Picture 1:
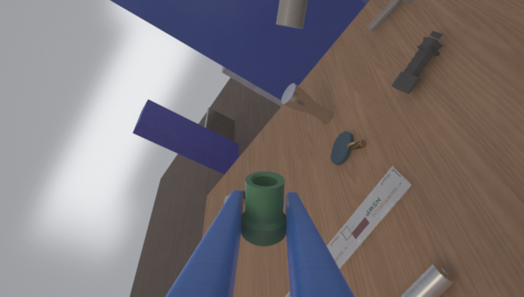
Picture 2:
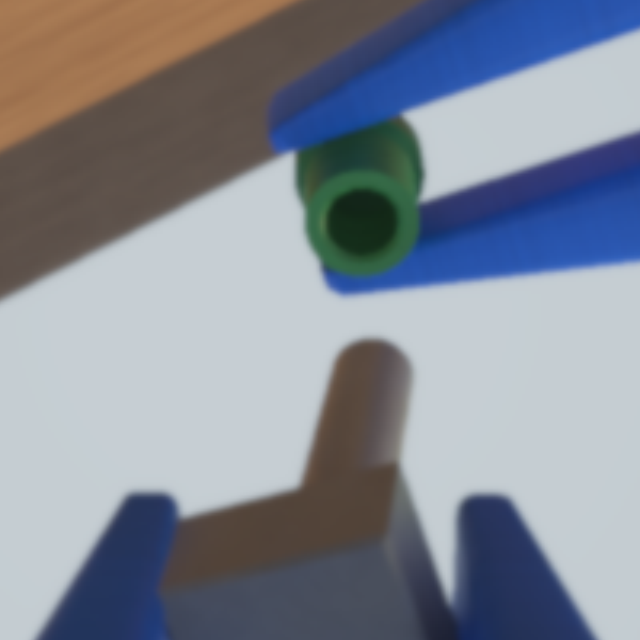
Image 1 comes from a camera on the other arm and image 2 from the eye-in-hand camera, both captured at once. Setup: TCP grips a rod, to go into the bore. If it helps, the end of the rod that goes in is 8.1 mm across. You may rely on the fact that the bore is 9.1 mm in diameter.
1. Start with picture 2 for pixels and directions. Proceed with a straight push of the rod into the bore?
Not yet. Swing the rod's back end 6 degrees right and 6 degrees away from the camera, pivoting on its leading end. Shift the rod 0.6 cm away from the camera. Then push it straight in.
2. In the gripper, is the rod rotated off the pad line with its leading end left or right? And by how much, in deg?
6 degrees right
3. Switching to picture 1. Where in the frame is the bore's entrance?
(265, 179)
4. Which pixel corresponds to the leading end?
(289, 26)
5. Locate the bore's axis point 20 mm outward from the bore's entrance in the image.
(266, 126)
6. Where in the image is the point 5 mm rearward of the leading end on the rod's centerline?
(292, 8)
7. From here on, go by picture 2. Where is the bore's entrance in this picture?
(361, 224)
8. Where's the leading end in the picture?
(372, 376)
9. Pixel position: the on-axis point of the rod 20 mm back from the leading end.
(353, 463)
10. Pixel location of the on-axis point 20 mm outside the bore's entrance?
(365, 293)
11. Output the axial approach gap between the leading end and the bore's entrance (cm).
5.3
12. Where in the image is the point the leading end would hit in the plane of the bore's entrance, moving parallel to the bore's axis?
(362, 176)
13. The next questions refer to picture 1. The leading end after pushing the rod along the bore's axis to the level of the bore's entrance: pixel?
(281, 182)
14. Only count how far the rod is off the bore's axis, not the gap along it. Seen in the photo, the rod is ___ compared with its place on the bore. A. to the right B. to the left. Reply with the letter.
A
